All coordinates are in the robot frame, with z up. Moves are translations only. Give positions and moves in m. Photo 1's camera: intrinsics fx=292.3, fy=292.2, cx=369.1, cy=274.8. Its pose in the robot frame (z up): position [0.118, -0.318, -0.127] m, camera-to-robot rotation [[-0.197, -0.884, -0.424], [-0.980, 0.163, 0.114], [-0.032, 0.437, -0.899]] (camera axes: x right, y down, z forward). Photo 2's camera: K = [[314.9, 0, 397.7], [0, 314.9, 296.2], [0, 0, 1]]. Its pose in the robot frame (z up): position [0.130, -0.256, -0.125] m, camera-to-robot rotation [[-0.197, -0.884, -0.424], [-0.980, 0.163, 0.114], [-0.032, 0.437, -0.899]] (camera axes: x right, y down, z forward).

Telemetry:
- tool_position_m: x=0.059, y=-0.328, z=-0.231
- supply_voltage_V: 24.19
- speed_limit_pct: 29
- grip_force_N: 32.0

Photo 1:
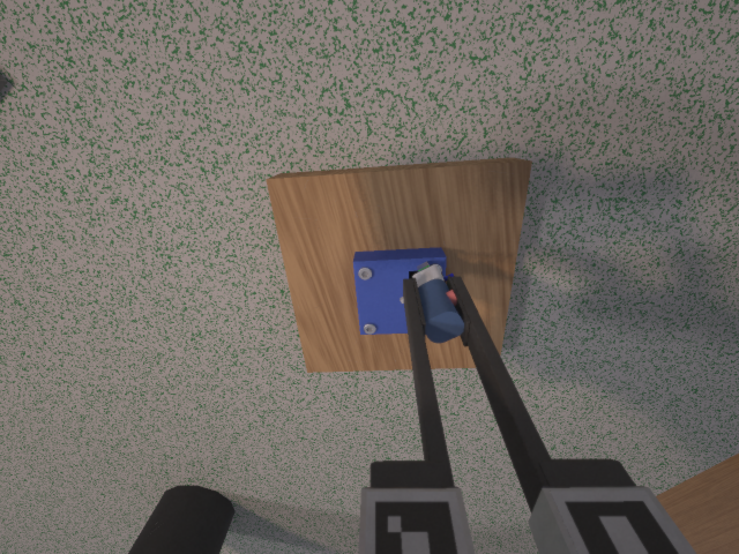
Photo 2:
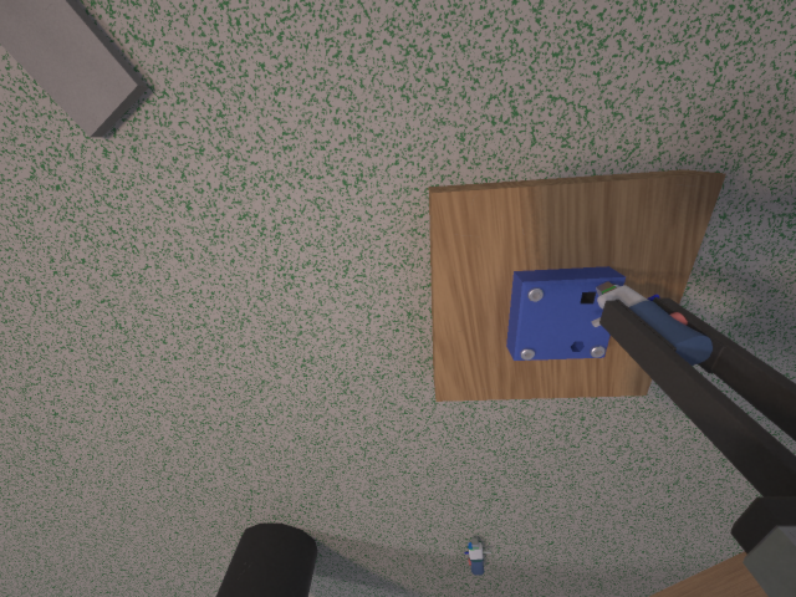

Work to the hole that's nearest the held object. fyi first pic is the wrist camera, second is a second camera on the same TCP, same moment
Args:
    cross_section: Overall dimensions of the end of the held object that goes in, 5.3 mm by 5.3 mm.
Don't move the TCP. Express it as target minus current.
x=0.000, y=0.000, z=0.000
